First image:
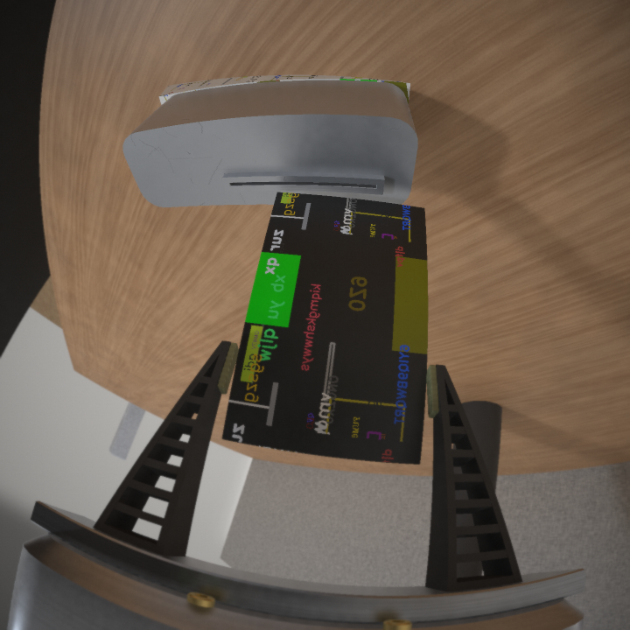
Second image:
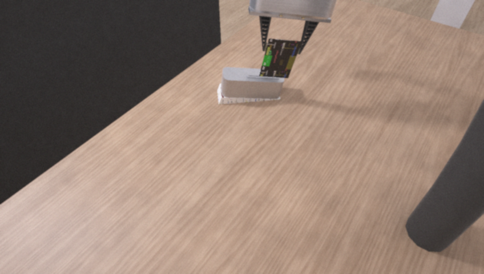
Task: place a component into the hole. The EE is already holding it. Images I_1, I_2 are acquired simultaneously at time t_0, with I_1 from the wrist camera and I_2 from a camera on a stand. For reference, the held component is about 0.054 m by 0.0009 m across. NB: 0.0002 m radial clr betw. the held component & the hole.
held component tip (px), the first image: (351, 198)
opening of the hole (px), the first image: (300, 183)
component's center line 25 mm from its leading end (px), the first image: (345, 256)
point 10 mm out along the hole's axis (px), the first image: (296, 200)
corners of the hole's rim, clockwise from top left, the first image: (232, 183), (373, 185), (373, 188), (232, 185)
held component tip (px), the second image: (273, 77)
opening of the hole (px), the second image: (263, 76)
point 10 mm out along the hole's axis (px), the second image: (264, 71)
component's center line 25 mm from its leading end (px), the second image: (276, 67)
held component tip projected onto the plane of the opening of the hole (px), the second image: (273, 78)
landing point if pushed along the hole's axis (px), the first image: (351, 194)

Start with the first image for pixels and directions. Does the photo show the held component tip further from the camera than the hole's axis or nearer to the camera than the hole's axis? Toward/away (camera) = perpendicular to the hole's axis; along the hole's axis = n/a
further

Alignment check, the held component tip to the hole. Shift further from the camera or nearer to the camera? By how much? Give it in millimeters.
1.1 mm nearer

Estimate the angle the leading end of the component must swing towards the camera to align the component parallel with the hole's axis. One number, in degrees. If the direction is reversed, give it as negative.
-10.5

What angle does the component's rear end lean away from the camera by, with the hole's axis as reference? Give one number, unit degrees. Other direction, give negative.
+10.5

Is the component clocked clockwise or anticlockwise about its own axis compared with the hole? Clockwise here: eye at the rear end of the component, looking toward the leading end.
clockwise

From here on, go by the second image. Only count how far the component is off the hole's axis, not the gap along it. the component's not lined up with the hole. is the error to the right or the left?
to the right

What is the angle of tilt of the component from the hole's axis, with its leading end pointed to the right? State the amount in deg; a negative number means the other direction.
-1.8

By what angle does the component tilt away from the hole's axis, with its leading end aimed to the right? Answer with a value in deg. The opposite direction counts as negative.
-1.8
